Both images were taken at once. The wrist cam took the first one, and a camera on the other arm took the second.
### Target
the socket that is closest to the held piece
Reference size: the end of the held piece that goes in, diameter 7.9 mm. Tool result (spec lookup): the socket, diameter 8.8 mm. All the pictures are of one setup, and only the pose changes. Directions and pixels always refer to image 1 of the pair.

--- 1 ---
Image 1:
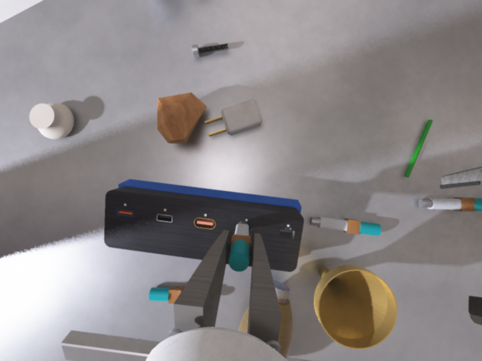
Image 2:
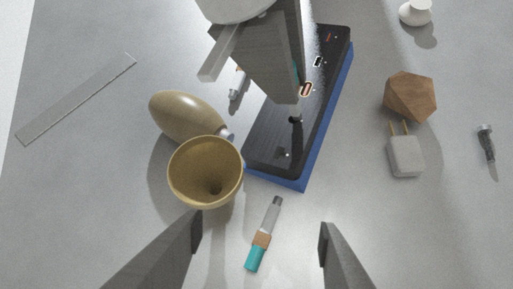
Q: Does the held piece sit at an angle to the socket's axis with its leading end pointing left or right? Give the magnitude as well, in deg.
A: 1° left

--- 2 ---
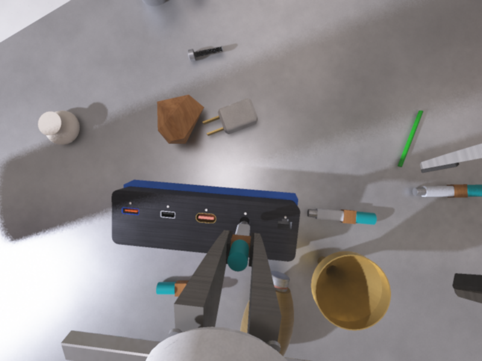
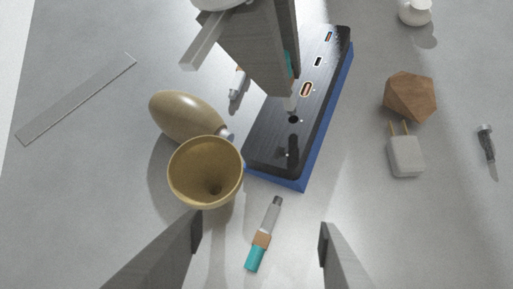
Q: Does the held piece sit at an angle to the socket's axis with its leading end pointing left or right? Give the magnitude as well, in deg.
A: 0°

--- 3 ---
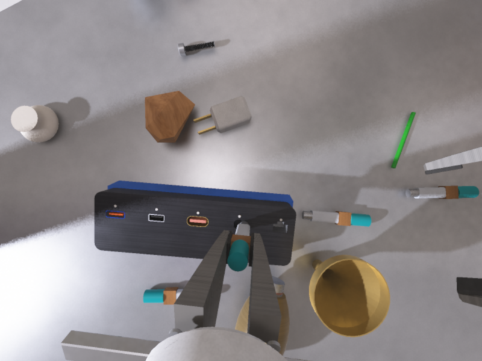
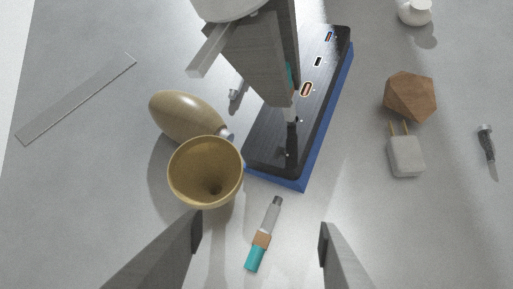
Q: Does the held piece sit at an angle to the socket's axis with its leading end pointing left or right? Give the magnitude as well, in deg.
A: 3° right
